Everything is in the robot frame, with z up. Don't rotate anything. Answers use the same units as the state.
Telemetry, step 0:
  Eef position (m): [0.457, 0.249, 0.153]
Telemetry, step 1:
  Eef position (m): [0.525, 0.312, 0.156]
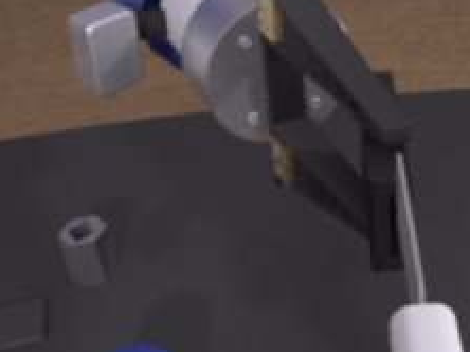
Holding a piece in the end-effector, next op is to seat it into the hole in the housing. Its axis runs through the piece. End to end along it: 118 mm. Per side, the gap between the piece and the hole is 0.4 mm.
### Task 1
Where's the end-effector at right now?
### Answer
[0.525, 0.312, 0.156]
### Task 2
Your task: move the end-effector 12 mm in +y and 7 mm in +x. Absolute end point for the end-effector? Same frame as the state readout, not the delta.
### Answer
[0.532, 0.324, 0.156]
